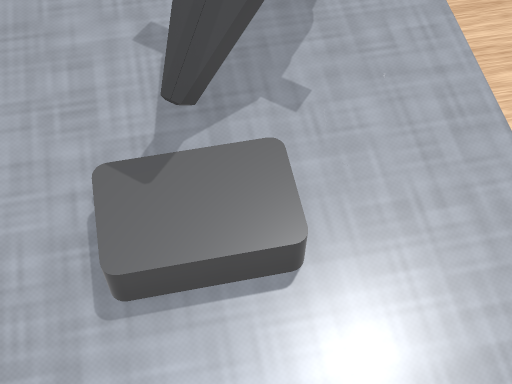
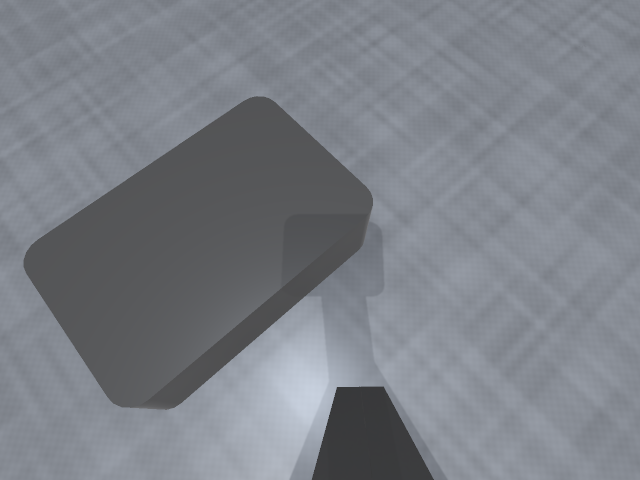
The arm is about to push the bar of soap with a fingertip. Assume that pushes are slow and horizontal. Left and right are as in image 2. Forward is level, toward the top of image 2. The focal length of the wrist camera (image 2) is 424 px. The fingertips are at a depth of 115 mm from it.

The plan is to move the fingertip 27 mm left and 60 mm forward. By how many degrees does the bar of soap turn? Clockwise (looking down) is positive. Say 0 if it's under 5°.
-29
